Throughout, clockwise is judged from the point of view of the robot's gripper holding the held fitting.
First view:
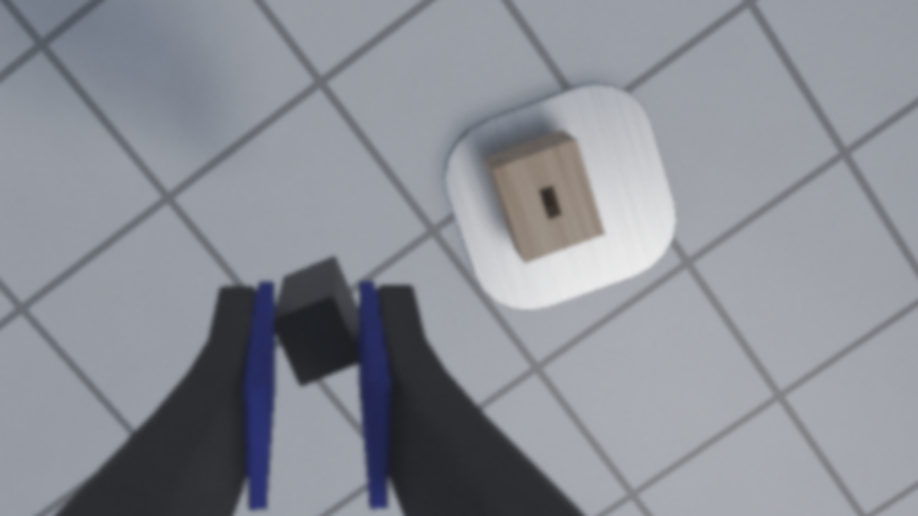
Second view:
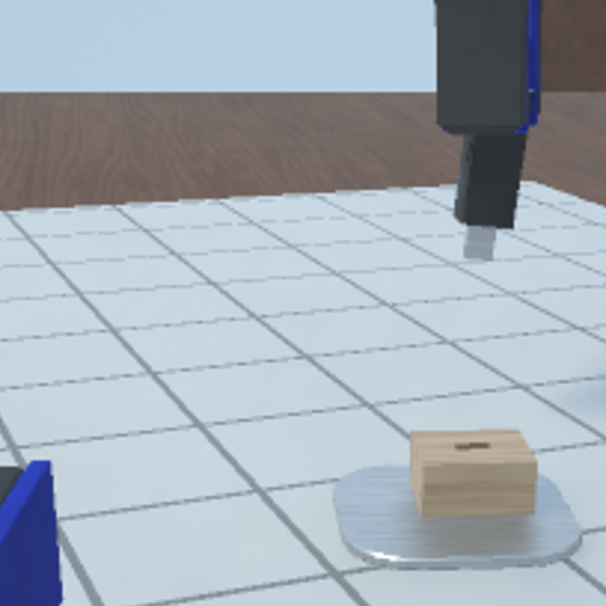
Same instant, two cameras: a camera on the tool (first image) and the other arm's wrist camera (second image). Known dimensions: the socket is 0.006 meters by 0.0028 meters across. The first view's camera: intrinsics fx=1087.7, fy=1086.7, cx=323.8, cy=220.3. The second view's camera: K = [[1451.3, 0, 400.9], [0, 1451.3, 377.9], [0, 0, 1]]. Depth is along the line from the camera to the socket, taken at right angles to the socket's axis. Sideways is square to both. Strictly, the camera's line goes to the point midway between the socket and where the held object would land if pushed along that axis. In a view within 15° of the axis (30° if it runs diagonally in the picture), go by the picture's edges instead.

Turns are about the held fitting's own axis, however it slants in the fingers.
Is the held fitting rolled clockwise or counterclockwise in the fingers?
Counterclockwise
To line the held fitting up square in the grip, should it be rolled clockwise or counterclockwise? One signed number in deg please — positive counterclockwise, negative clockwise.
-22.7
